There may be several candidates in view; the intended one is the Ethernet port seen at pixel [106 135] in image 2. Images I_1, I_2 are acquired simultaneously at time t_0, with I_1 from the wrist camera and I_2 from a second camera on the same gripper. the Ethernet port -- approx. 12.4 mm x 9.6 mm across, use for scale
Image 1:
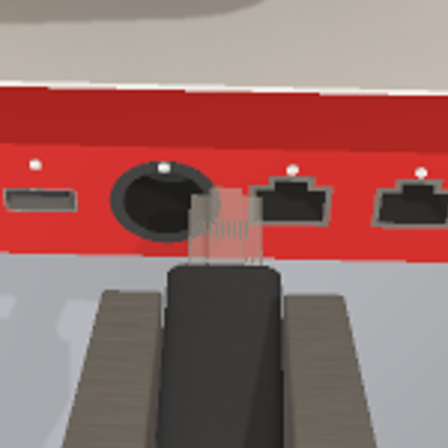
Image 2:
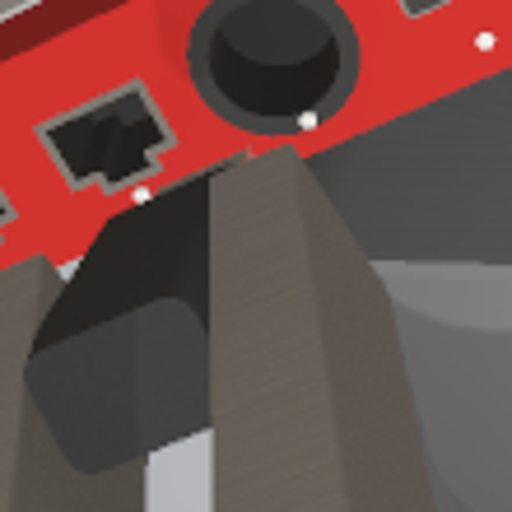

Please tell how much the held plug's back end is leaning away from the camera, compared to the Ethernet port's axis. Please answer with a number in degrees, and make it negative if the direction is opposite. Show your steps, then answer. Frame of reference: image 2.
If it were straight, the held plug would be seen about 30° from end-on
It's seen about 22° from end-on
Its back end leans 30 - 22 = 8° closer to the camera, so its tip points farther from the camera
Final answer: -8
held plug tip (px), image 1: [226, 206]
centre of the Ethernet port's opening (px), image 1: [289, 205]
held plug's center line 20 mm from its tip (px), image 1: [223, 313]
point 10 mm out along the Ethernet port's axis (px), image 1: [291, 246]
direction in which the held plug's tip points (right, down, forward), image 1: [0.02, -0.74, 0.67]
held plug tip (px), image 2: [218, 192]
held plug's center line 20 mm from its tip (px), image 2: [186, 261]
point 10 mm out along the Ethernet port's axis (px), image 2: [93, 177]
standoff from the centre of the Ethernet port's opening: 9.3 mm
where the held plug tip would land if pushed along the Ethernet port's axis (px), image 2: [223, 153]
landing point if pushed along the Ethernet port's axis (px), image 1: [227, 170]
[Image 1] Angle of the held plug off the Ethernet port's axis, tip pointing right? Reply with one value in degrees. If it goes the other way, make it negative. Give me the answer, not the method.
1
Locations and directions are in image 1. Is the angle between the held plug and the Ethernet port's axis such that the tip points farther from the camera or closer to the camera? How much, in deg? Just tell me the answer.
11 degrees closer
